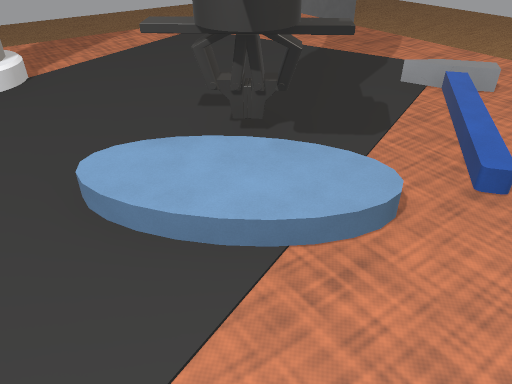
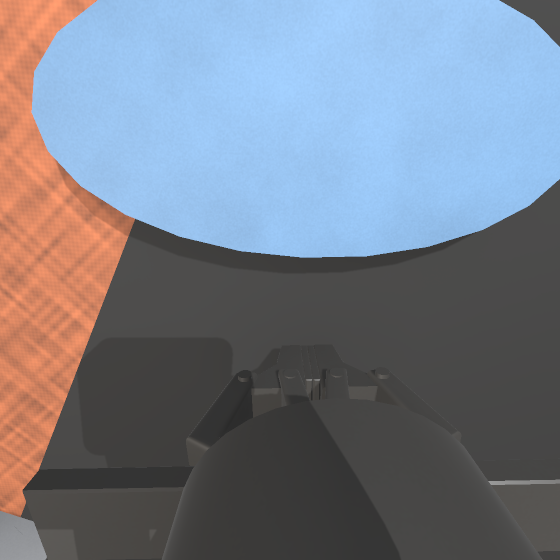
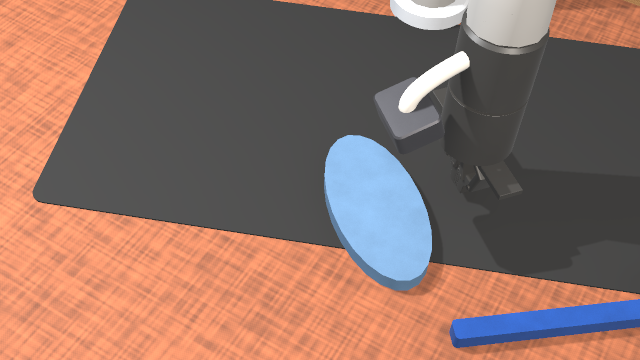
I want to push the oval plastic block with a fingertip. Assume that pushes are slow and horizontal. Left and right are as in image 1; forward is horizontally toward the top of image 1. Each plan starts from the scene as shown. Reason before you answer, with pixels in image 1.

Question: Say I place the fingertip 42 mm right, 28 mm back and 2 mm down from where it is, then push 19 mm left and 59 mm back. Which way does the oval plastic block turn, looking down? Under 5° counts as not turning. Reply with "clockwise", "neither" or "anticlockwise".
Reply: Center of mass: (235, 183)
Path: (311, 133) to (288, 180)
Looking along the push, its line passes 27 mm left of the center of mass.
Pushing on the left turns it clockwise.
Answer: clockwise

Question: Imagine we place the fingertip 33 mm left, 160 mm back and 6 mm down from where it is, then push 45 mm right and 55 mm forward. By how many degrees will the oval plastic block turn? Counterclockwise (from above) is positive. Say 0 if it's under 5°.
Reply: Center of mass: (235, 183)
Path: (159, 285) to (269, 205)
Looking along the push, its line passes 25 mm right of the center of mass.
Pushing on the right turns it counterclockwise.
Answer: 16

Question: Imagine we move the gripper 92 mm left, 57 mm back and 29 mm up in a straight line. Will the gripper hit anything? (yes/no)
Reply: Path of the gripper's tip: (248, 113) to (81, 104)
Height above the table: 11 mm to 40 mm
Nothing is in the way.
Answer: no

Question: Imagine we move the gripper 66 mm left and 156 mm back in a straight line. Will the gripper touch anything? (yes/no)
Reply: Path of the gripper's tip: (248, 113) to (75, 266)
Height above the table: 11 mm to 11 mm
After 40 mm, a finger hits the oval plastic block at (214, 136).
Answer: yes

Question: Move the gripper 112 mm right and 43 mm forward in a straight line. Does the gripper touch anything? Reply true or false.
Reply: Path of the gripper's tip: (248, 113) to (389, 92)
Height above the table: 11 mm to 11 mm
Nothing is in the way.
Answer: false

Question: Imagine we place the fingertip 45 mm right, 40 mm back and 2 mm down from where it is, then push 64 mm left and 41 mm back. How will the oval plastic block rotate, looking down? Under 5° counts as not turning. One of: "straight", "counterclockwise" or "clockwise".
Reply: Center of mass: (235, 183)
Path: (318, 141) to (211, 174)
Looking along the push, its line passes 13 mm right of the center of mass.
Pushing on the right turns it counterclockwise.
Answer: counterclockwise

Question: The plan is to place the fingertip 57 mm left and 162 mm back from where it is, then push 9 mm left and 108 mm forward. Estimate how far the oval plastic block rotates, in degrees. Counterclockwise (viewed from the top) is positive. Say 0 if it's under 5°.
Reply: Center of mass: (235, 183)
Path: (93, 279) to (138, 149)
Looking along the push, its line passes 57 mm left of the center of mass.
Pushing on the left turns it clockwise.
Answer: -39

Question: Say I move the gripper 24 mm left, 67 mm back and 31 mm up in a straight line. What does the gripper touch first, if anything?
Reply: Path of the gripper's tip: (248, 113) to (201, 108)
Height above the table: 11 mm to 42 mm
Nothing is in the way.
Answer: Nothing
